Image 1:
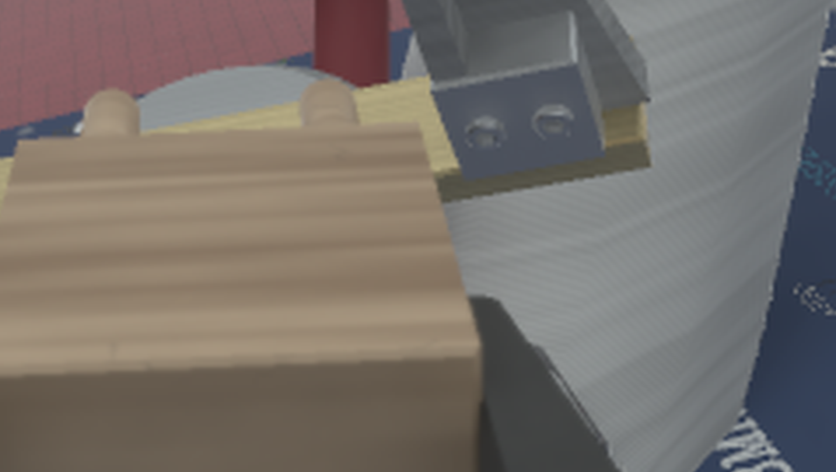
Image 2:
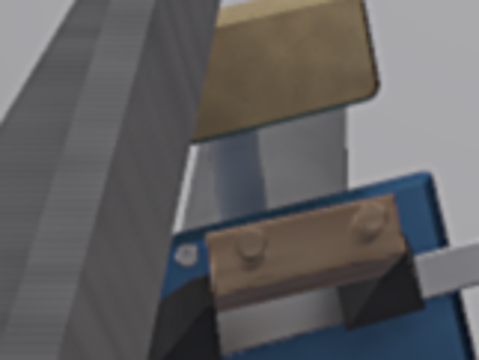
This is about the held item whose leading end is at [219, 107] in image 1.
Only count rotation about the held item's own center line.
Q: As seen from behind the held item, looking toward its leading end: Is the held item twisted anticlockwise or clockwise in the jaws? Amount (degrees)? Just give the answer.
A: Anticlockwise, 2°
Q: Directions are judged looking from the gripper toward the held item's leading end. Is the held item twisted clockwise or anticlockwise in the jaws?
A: Anticlockwise
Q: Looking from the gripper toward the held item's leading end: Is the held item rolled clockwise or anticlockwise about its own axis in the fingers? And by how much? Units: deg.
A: Anticlockwise, 2°
